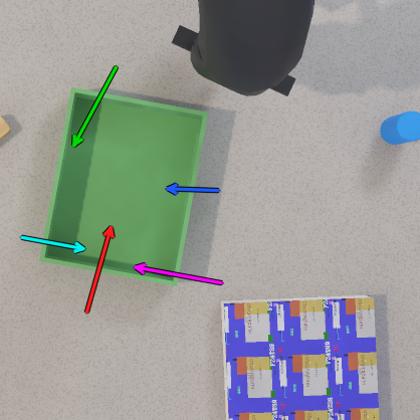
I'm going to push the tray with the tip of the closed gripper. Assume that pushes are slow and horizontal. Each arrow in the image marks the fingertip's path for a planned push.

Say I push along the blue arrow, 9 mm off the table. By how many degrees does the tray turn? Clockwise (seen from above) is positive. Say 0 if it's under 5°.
0
